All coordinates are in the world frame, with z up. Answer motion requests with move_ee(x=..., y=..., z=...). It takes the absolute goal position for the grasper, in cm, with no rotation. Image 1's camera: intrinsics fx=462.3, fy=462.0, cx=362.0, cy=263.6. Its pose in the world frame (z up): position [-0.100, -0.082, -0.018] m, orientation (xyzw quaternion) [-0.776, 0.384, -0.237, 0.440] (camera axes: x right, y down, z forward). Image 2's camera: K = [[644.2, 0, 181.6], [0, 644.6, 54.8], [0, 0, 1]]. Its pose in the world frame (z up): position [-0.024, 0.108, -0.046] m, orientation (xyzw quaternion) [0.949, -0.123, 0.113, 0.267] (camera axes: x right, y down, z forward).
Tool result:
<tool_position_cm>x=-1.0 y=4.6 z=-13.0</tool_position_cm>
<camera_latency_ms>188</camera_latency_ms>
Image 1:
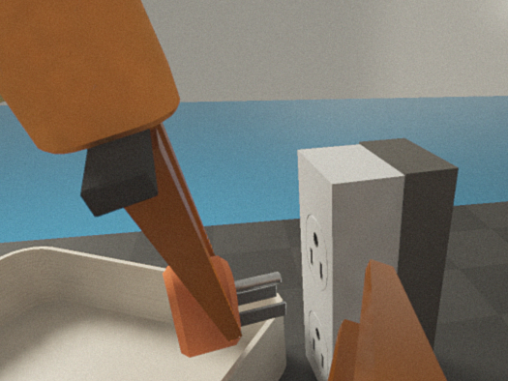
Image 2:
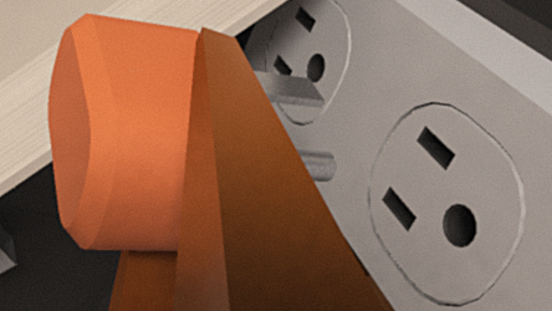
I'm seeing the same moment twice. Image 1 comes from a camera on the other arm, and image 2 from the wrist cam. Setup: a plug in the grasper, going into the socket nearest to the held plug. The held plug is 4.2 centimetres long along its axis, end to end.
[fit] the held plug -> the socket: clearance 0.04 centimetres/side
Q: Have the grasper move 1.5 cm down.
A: move_ee(x=-1.0, y=4.6, z=-14.5)
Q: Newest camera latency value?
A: 188 ms
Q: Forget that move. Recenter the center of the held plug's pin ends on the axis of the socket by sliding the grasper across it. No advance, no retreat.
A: move_ee(x=-1.0, y=4.7, z=-11.7)
